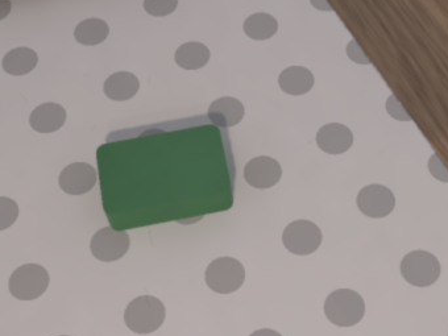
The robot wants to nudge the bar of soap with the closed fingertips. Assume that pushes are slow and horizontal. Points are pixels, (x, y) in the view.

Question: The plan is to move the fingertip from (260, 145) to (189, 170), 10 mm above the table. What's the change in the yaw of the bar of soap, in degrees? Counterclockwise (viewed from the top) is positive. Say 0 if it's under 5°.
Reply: 0

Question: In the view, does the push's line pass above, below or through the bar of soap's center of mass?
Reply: Through it

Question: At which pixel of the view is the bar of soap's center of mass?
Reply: (165, 177)

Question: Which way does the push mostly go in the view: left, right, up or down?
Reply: left
